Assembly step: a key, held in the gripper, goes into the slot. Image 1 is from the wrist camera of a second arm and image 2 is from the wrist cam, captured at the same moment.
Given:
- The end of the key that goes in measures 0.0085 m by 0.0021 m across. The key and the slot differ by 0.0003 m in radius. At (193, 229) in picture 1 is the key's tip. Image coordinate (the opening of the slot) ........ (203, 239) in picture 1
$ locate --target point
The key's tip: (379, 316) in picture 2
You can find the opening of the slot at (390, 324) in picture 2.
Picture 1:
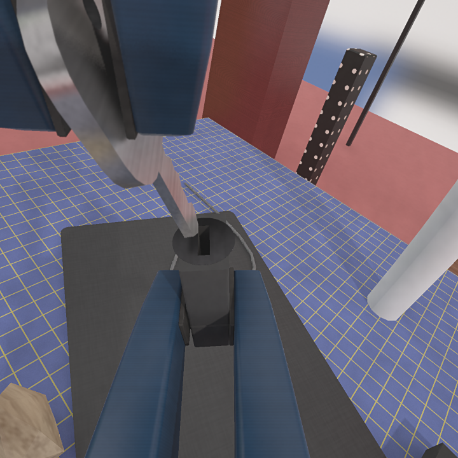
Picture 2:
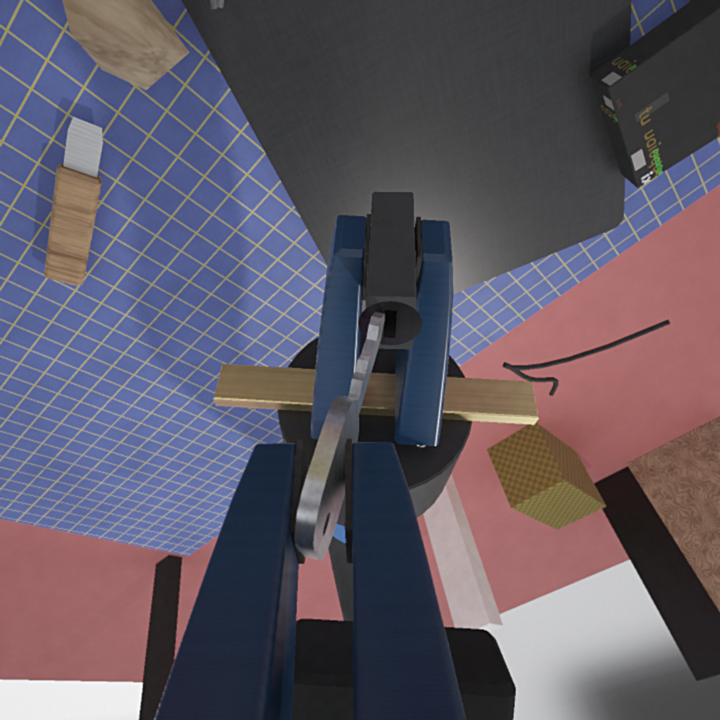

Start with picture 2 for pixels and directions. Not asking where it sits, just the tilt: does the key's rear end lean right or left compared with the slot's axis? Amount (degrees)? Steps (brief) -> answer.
Tip at (379, 316)
50 mm back along its center line: (309, 547)
If it were straight, that would be at (371, 547)
The difference has a component of 64.1 px left
At about 6.12 px/mm, that's 64.1 / 6.12 = 10.5 mm
Its rear end leans asin(10.5 / 50) = 12° that way, so its tip points right
Answer: Left, 12°
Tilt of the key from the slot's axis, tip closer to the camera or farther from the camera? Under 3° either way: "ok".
Closer
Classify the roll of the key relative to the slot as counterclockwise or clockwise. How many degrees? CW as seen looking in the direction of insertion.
Clockwise, 1°
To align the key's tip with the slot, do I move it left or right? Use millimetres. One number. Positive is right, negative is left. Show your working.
Tip at (379, 316), slot at (390, 324)
Gap along the axis ≈ 0.5 mm
Pushed straight in, it lands at (379, 314)
Its miss has a component of 10.6 px left
Scale that way ≈ 4.49 px/mm
Offset = 10.6 / 4.49 = 2.4 mm
Answer: 2.4
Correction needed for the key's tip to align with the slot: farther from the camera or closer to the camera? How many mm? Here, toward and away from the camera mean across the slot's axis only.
Farther, 3.1 mm
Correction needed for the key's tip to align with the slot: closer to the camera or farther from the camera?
Farther
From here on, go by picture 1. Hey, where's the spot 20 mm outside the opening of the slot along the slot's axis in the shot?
(196, 168)
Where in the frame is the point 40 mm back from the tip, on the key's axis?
(104, 59)
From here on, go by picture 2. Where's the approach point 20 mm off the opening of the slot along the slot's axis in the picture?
(388, 397)
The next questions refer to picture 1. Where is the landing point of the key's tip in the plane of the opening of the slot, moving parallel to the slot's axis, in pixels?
(193, 230)
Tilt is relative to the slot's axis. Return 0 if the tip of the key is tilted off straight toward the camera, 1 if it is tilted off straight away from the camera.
1
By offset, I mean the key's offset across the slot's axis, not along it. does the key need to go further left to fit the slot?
no
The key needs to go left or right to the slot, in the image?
Right
